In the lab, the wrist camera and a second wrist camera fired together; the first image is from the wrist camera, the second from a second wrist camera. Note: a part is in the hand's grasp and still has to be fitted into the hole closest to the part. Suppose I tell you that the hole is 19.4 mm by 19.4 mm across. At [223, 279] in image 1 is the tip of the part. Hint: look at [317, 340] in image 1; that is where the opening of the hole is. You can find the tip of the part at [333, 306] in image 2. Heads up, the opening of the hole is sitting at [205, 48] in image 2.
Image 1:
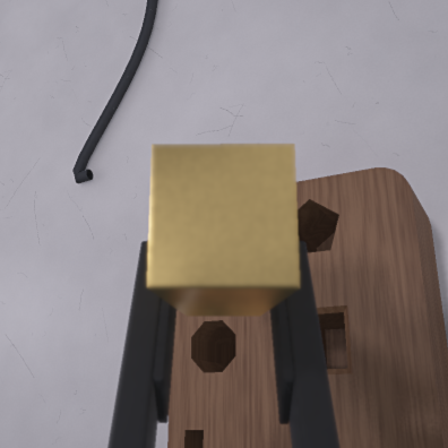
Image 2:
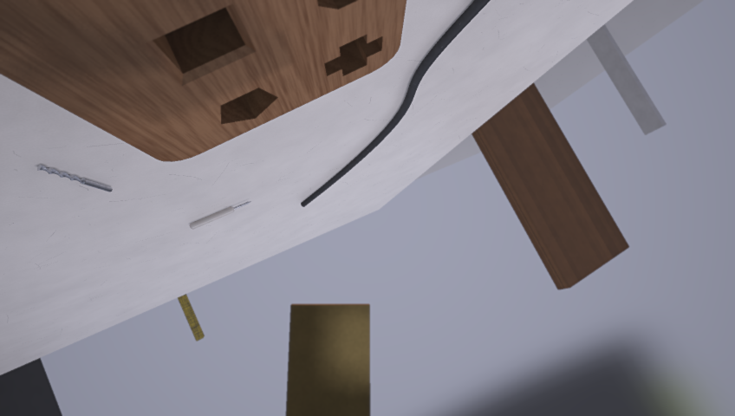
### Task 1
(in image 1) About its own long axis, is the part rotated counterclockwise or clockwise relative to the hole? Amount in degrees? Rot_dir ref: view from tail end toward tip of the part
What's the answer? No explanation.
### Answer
clockwise, 2°
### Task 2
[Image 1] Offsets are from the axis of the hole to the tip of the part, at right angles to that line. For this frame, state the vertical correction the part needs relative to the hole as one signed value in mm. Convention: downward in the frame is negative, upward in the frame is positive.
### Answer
-6 mm
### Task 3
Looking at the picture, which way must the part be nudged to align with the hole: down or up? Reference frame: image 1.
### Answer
Down
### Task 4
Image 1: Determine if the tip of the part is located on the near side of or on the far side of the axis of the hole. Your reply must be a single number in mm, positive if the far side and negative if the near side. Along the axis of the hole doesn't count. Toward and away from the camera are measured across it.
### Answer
3
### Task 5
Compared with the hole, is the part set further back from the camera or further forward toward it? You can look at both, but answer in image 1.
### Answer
Further back
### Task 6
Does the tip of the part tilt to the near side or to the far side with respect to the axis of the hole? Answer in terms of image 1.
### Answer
far side
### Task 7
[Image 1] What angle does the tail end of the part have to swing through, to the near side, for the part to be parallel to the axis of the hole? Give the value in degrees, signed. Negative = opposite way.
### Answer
-27
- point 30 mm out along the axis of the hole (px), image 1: [287, 329]
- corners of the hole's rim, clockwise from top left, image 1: [290, 315], [342, 311], [346, 367], [293, 369]
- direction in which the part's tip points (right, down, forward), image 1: [0.03, 0.25, 0.97]
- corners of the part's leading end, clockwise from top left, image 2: [290, 303], [370, 303], [369, 307], [301, 307]
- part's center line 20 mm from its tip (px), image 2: [331, 389]
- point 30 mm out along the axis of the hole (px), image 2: [253, 148]
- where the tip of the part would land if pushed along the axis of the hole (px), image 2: [215, 60]
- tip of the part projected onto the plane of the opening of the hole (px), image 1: [315, 320]
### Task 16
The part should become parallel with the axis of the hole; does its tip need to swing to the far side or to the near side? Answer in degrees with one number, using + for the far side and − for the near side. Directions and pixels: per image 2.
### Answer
-5
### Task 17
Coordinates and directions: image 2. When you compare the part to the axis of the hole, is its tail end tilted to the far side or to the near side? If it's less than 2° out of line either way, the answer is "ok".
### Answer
near side
